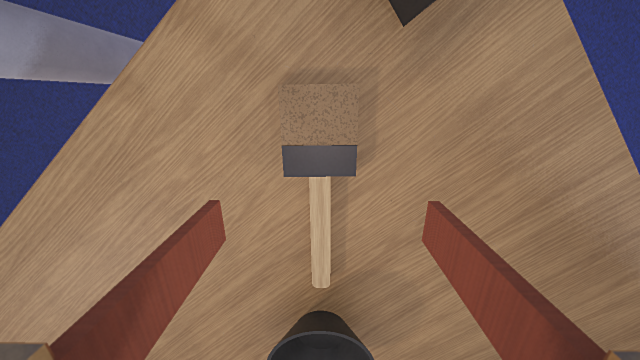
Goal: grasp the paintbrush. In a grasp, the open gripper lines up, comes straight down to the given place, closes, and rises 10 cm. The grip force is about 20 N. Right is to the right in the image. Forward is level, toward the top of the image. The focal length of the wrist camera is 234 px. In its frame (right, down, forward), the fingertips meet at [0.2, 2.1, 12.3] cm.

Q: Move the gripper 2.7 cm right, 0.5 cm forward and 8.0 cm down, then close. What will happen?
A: A finger hits the paintbrush on the way in.
